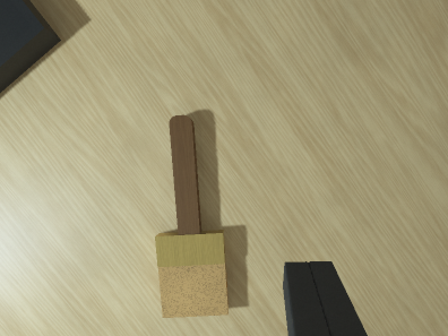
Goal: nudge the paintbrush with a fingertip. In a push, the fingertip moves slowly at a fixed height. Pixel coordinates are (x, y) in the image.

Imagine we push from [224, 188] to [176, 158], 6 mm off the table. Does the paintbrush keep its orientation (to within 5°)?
No

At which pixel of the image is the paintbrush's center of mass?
[190, 240]

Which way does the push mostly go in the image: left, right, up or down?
left
